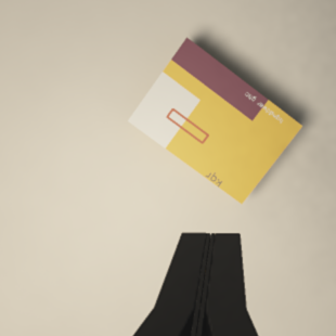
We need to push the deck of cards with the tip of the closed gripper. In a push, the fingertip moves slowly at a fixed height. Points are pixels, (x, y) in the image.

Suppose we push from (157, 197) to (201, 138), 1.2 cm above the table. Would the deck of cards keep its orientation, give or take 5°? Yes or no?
Yes
